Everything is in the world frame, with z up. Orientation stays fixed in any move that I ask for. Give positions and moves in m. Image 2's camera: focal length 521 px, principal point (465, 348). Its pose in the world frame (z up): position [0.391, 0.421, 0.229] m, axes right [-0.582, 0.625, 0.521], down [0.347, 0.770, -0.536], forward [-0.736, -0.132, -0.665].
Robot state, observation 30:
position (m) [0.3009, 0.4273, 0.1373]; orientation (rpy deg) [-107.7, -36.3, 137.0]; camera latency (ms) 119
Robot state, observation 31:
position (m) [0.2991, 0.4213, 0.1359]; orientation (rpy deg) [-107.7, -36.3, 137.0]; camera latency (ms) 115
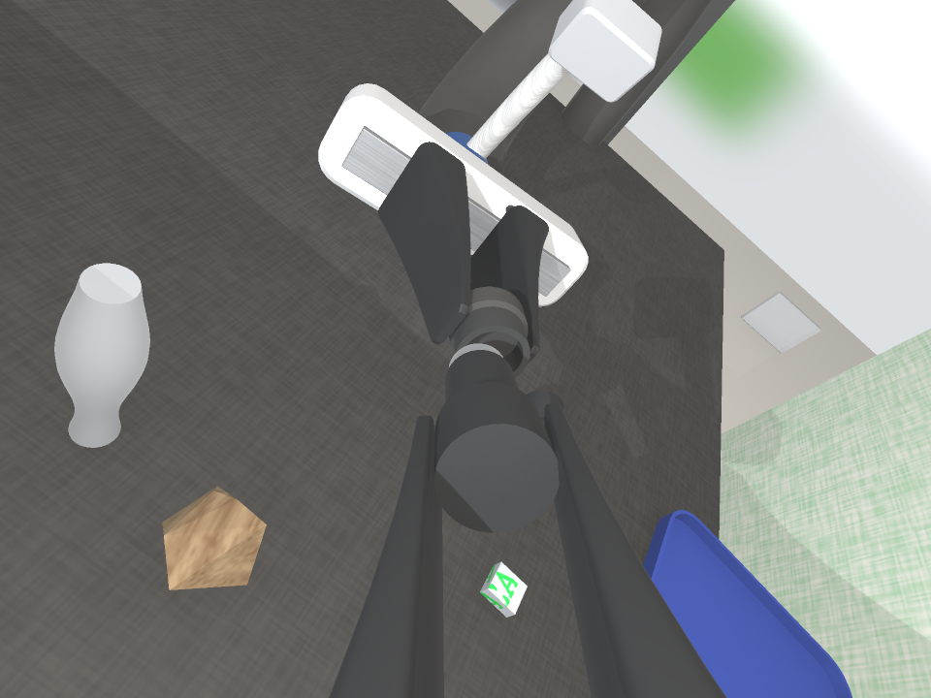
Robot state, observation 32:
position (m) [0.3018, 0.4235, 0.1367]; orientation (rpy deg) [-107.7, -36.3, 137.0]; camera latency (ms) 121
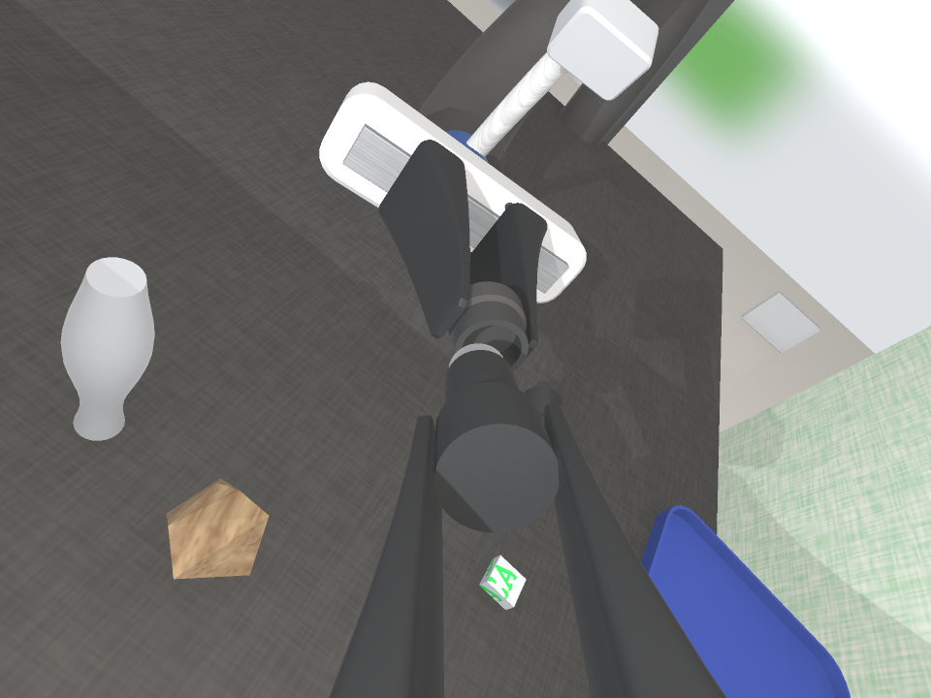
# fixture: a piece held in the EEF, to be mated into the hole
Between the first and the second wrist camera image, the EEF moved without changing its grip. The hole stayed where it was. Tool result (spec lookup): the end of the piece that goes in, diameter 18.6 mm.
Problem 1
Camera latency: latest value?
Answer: 121 ms
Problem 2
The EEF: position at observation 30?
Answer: [0.3009, 0.4273, 0.1373]
